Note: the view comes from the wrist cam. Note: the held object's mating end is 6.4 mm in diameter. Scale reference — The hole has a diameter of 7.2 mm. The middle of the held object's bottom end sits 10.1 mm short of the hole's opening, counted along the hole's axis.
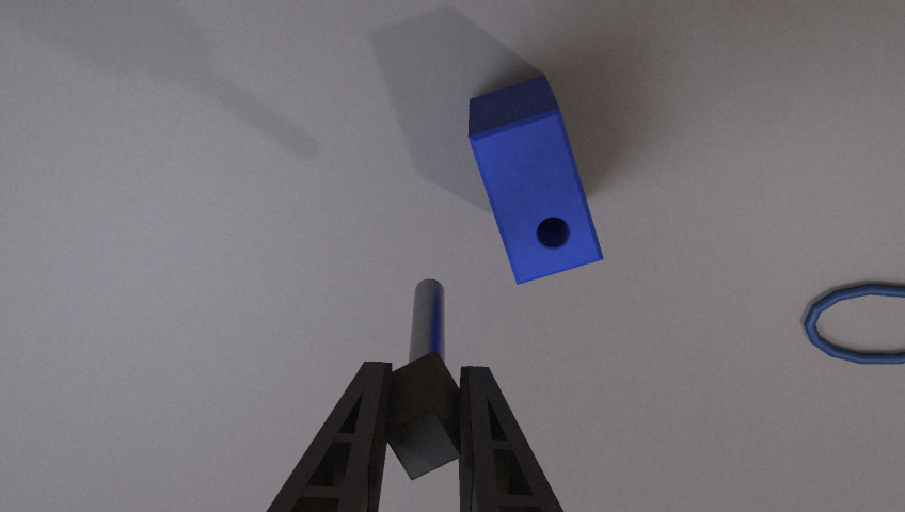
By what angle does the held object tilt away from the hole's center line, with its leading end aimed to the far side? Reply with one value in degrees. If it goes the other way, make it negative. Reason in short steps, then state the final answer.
If it were straight, the held object would be seen about 23° from end-on
It's seen about 18° from end-on
Its tail end leans 23 - 18 = 5° to the near side, so its leading end points to the far side
Answer: 5
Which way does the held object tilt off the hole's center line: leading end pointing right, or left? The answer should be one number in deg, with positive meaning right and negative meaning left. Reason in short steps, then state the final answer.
Leading end at (429,291)
50 mm back along its center line: (425,386)
If it were straight, that would be at (415,406)
The difference has a component of 11.9 px right
At about 6.0 px/mm, that's 11.9 / 6.0 = 2.0 mm
Its tail end leans asin(2.0 / 50) = 2° that way, so its leading end points left
Answer: -2
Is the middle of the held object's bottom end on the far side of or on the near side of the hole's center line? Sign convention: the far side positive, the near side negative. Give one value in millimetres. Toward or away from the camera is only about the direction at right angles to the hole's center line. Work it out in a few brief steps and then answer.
Leading end at (429,291), hole at (553,233)
Gap along the axis ≈ 10.1 mm
Pushed straight in, it lands at (431,274)
Its miss has a component of 35.6 px to the far side
Scale that way ≈ 4.14 px/mm
Offset = 35.6 / 4.14 = 8.6 mm
Answer: 8.6
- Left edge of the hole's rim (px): (537,233)
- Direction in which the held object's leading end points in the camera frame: [-0.01, -0.28, 0.96]
